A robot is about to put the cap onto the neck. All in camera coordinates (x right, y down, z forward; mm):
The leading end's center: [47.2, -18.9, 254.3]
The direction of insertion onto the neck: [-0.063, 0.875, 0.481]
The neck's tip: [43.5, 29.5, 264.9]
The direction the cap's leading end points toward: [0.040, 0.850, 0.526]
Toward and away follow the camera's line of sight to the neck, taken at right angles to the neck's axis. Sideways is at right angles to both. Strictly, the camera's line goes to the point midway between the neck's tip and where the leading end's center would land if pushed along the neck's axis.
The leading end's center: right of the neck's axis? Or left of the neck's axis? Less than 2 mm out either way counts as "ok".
left

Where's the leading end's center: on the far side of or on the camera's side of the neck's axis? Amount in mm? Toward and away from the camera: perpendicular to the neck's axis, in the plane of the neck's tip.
far side, 14 mm

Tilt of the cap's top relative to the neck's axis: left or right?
left

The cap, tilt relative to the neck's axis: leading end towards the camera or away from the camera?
away
